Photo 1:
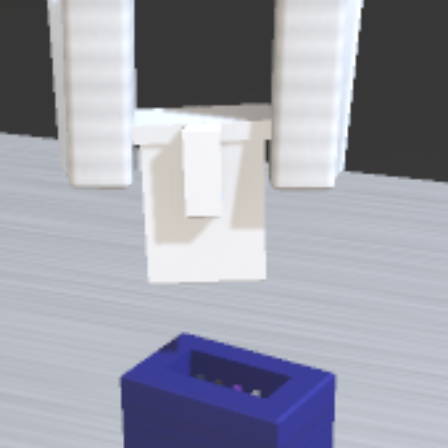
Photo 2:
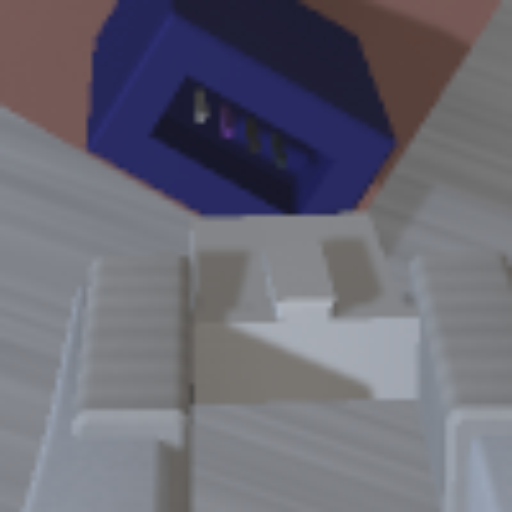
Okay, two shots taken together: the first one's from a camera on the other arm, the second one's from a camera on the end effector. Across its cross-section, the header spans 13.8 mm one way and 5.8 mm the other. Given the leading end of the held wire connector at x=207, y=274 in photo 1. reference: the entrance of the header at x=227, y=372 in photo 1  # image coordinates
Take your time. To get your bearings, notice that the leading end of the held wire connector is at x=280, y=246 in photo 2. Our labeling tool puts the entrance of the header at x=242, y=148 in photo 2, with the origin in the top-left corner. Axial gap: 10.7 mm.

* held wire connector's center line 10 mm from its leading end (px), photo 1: x=204, y=190
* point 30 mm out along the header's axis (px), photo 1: x=225, y=114
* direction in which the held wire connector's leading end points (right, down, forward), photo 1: [0.07, 0.84, 0.54]
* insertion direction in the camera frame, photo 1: [0.05, 0.84, 0.54]
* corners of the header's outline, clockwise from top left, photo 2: x=186, y=74, x=335, y=160, x=297, y=220, x=148, y=135
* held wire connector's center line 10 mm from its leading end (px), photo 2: x=293, y=304
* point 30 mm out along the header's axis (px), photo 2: x=268, y=319
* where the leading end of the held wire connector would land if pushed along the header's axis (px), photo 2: x=270, y=190
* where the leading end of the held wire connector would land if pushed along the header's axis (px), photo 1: x=208, y=358
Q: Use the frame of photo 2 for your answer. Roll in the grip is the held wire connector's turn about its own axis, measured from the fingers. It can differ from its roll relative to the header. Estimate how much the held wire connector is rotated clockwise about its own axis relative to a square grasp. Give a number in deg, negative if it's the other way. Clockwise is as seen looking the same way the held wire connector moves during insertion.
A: 0
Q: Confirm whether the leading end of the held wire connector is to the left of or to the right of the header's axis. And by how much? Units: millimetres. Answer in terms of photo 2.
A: right, 2 mm
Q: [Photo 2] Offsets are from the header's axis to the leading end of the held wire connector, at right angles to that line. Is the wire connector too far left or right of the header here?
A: right
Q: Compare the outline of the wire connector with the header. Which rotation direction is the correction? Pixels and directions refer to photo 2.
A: Clockwise
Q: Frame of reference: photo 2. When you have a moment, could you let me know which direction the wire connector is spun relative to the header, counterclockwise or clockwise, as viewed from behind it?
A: Counterclockwise
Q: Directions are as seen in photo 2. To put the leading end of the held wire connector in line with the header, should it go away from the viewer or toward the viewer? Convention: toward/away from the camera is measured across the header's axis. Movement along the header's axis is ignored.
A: toward
